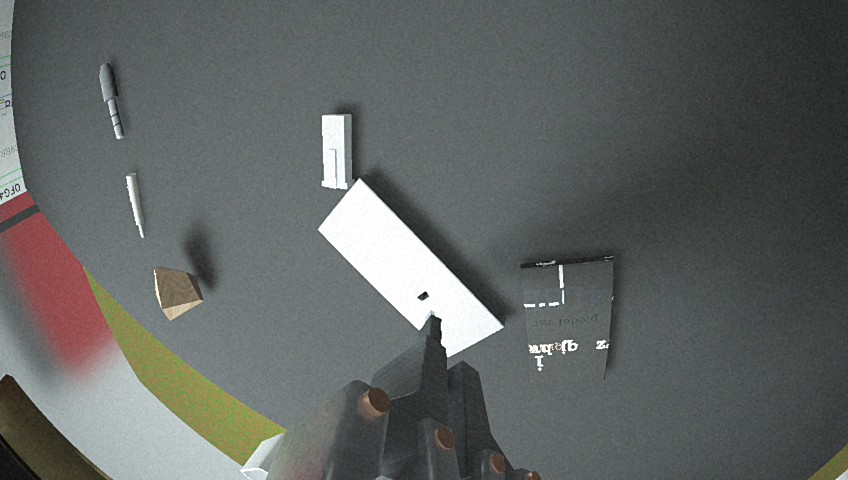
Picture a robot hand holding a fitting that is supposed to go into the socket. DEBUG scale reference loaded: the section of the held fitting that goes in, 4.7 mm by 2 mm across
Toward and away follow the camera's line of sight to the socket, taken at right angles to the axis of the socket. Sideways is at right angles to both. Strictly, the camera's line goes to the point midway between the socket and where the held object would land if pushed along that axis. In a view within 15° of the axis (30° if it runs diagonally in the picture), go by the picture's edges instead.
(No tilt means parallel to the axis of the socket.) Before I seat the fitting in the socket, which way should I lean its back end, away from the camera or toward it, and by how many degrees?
Away from the camera, by 7.9 degrees.
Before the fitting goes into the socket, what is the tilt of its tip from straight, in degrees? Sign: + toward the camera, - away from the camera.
-7.9°
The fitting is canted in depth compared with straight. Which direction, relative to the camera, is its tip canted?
Away from the camera
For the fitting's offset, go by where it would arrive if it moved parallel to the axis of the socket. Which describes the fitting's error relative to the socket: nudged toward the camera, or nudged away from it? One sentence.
It's nudged toward the camera.
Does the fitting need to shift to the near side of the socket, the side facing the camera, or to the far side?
far
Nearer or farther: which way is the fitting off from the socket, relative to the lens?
Nearer
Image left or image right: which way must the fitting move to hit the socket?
Image left
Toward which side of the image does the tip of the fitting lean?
Left
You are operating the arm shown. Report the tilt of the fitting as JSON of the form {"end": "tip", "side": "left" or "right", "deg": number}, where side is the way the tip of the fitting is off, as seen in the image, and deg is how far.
{"end": "tip", "side": "left", "deg": 13.8}
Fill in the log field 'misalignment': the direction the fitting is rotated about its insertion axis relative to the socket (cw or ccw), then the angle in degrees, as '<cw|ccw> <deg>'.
ccw 14.6
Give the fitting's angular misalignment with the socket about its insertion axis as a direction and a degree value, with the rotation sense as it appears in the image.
anticlockwise 14.6 deg
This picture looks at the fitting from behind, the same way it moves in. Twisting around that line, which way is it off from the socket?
Counterclockwise.
